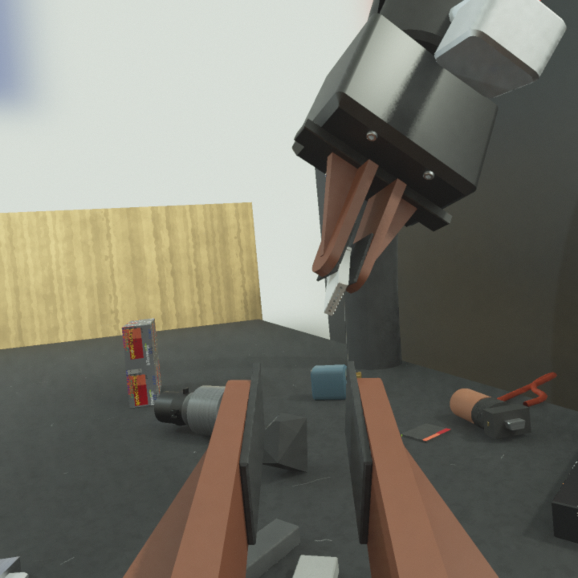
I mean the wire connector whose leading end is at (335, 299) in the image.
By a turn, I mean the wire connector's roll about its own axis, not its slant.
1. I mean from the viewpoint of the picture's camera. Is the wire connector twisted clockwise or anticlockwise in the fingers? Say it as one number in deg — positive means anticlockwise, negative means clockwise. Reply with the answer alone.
15

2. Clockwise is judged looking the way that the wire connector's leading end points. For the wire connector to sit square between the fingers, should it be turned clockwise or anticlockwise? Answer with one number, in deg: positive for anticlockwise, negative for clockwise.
15
